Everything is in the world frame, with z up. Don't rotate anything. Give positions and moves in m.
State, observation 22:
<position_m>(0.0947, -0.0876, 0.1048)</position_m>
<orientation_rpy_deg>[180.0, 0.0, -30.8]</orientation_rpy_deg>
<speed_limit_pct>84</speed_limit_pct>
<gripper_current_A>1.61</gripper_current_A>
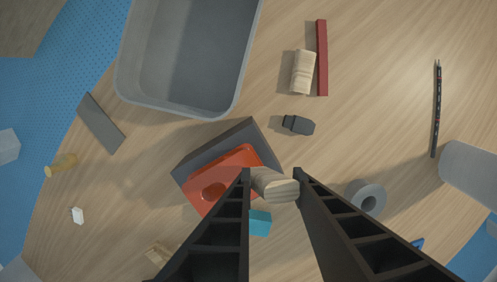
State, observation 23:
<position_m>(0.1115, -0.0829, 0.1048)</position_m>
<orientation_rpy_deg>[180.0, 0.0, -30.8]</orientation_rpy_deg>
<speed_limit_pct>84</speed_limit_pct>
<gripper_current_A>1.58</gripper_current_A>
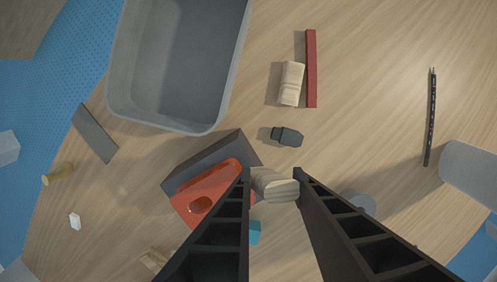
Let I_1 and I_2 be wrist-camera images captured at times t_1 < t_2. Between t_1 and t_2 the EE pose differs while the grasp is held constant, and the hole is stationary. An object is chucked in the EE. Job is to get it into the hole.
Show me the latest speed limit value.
84%
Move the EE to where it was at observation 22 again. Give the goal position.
(0.0947, -0.0876, 0.1048)
